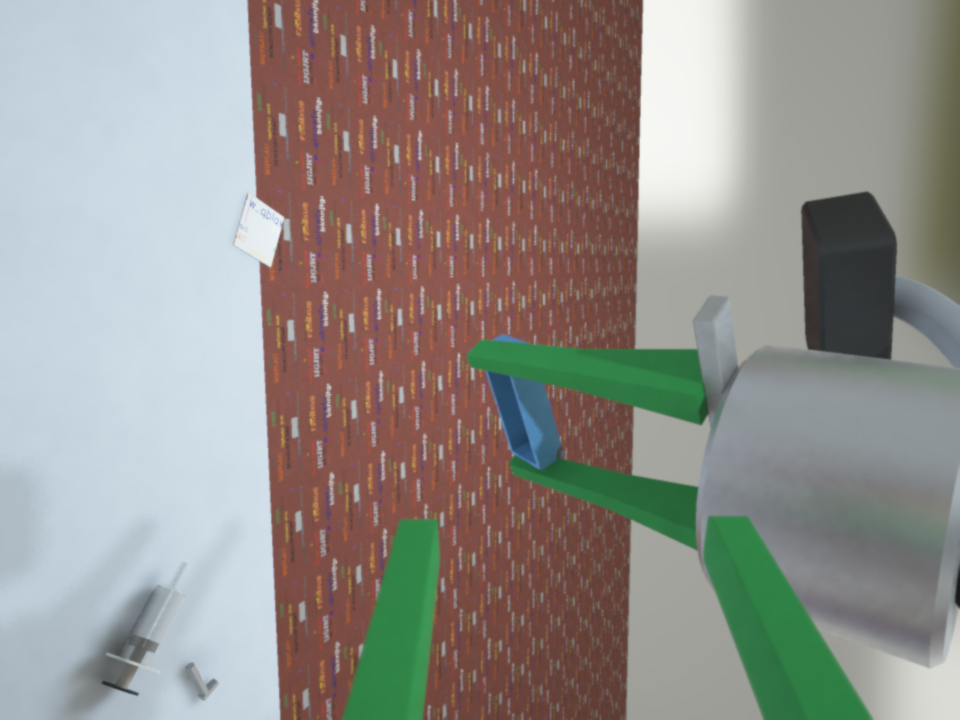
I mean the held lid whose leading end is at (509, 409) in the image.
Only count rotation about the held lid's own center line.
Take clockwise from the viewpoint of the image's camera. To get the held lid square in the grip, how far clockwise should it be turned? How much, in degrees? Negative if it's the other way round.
6.9
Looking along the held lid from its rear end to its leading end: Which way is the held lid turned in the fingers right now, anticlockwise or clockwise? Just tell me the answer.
Clockwise
